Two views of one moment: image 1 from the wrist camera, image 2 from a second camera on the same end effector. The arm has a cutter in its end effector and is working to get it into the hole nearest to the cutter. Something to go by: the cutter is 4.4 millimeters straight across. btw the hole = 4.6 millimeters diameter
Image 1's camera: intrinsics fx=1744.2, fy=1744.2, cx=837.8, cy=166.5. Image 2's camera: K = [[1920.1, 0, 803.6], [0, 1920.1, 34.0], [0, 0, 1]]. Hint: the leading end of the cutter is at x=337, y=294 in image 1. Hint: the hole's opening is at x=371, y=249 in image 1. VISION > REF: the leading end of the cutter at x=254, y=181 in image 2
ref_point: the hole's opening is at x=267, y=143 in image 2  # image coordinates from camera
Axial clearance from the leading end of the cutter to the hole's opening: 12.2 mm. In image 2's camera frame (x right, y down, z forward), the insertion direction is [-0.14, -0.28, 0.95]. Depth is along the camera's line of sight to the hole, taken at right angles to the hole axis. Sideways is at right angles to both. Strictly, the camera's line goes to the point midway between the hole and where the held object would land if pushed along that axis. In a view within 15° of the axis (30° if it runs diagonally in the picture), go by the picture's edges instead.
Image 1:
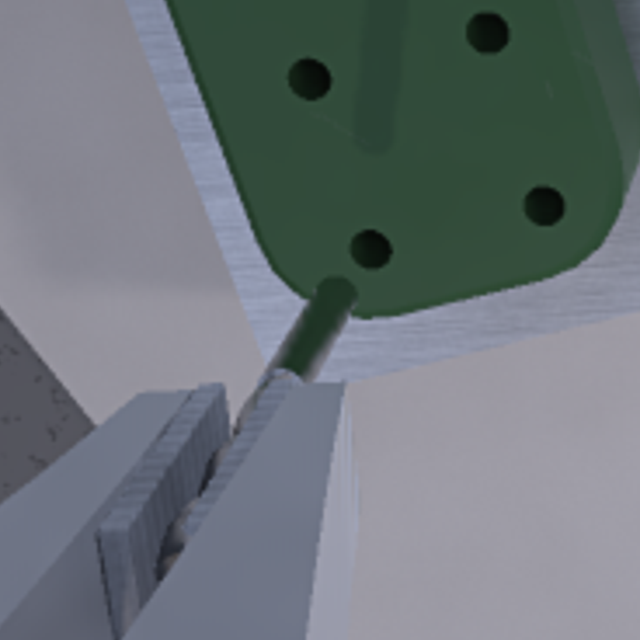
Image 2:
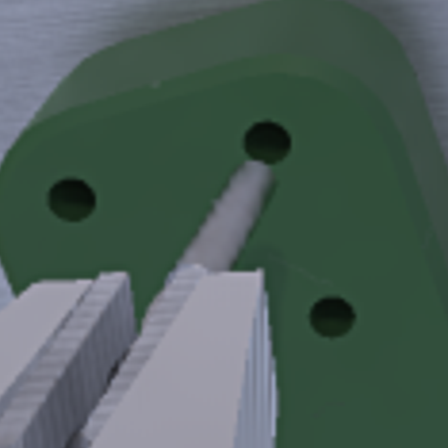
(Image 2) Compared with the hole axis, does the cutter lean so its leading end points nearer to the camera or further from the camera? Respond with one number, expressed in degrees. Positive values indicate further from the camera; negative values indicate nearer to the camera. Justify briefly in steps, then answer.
If it were straight, the cutter would be seen about 22° from end-on
It's seen about 24° from end-on
Its rear end leans 24 - 22 = 2° further from the camera, so its leading end points nearer to the camera
So: -2
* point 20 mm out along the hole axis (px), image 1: x=318, y=318
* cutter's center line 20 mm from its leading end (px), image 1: x=292, y=371
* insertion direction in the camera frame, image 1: [0.00, -0.29, 0.96]
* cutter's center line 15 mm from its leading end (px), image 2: x=218, y=244
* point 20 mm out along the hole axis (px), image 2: x=238, y=217
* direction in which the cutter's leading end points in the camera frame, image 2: [-0.07, -0.29, 0.96]
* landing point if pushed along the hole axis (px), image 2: x=270, y=138
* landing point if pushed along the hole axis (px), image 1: x=367, y=254

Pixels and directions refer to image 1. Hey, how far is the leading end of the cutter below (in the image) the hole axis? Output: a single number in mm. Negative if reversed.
+0.5

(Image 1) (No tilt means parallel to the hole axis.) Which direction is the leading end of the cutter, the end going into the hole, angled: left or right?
left

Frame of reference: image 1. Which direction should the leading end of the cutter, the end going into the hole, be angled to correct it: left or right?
right
